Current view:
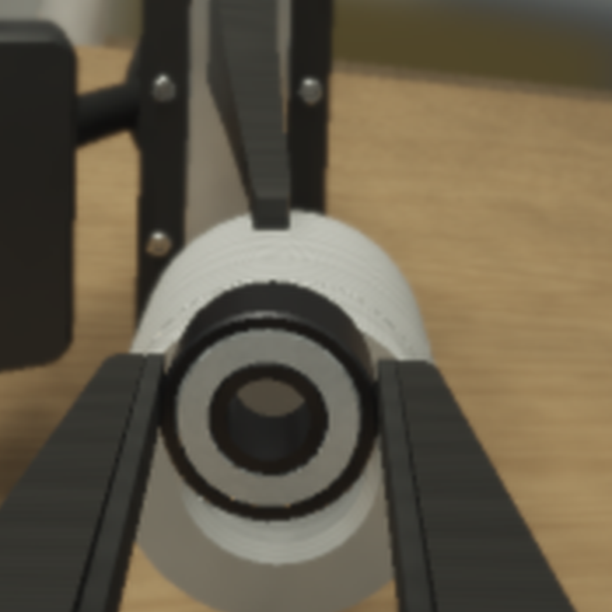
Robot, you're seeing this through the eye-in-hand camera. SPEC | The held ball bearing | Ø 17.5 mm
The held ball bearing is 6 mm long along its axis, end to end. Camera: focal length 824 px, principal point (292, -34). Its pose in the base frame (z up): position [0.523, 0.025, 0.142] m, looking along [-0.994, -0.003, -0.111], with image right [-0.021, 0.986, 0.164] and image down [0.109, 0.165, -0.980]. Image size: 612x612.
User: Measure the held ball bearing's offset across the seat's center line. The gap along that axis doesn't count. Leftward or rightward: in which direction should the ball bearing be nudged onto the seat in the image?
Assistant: Rightward
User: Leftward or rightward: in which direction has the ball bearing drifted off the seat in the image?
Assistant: Leftward
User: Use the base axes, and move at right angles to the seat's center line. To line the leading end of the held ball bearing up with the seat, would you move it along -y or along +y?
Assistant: +y
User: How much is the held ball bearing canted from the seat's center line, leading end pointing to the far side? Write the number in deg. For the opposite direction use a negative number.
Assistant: -1
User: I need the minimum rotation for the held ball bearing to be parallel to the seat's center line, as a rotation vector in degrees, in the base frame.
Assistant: [0, -1, 1]
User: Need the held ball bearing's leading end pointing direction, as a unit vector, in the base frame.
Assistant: [-1.00, 0.02, -0.03]
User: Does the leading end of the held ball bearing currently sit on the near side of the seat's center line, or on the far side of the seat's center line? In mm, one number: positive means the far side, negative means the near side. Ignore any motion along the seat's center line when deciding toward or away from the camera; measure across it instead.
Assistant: -16.0
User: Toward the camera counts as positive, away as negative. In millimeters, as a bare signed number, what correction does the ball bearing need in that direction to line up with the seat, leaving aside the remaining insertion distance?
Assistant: -16.0
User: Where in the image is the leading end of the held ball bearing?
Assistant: (272, 379)
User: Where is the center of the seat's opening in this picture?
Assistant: (277, 466)
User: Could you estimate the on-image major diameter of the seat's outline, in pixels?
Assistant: 181
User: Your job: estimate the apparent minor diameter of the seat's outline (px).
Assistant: 172
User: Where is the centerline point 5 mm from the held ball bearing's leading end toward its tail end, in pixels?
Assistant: (268, 414)
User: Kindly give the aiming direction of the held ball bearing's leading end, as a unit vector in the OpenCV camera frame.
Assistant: [0.04, -0.08, 1.00]
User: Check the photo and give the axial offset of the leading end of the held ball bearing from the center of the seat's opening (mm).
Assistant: 11.5
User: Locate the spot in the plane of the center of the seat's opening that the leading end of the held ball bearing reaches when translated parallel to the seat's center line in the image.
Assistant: (276, 313)
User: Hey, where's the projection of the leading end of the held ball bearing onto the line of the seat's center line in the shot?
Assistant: (273, 555)
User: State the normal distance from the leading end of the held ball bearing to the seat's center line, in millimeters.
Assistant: 16.0
